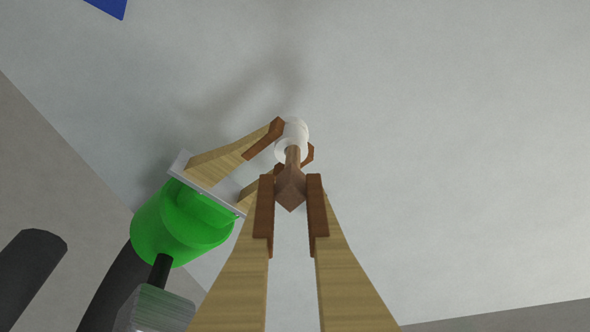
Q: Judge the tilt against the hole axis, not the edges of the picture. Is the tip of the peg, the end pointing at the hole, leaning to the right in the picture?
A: Yes
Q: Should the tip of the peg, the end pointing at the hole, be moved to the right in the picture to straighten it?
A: No
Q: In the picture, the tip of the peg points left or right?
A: right
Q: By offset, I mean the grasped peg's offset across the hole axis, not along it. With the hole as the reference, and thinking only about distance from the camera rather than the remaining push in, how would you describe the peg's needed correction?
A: Further from the camera
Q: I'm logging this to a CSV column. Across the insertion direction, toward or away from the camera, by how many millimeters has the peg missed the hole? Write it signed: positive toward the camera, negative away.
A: 2.6
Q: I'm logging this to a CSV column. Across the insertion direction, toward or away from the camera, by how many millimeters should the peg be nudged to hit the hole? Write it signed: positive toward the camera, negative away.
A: -2.6
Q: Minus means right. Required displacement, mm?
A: 1.5 mm
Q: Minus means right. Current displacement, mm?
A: -1.5 mm
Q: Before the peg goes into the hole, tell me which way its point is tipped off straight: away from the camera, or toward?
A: Away
